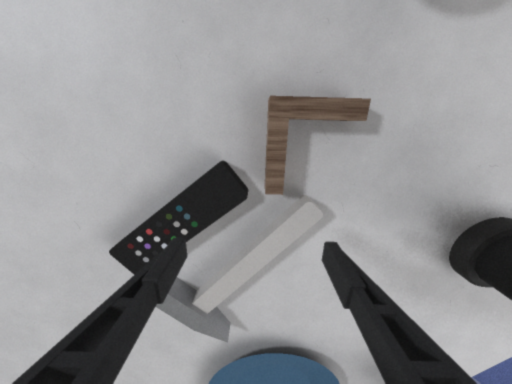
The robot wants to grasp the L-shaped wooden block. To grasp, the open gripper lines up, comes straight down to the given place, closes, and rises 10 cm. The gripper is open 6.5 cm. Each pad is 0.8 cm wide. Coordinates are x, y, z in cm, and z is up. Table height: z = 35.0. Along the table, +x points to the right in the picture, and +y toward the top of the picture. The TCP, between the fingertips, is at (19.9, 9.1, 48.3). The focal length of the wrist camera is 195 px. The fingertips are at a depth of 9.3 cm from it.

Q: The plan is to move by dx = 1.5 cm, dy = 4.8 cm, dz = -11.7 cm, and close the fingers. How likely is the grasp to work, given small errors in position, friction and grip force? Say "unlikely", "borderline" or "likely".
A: likely

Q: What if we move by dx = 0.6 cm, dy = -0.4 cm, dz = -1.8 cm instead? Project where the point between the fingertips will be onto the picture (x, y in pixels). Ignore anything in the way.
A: (266, 236)

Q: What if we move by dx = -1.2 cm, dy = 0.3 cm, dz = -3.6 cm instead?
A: (236, 211)
